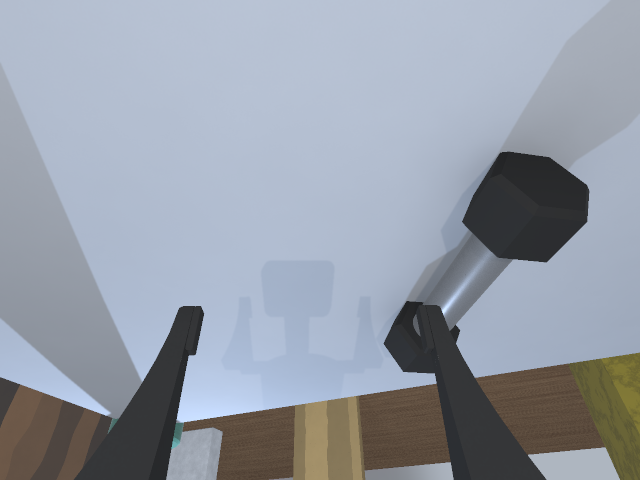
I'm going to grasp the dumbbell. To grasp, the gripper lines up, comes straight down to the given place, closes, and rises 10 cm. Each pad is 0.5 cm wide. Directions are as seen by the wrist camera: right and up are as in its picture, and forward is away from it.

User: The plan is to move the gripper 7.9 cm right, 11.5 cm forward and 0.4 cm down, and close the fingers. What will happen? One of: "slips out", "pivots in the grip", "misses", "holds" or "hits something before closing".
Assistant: holds
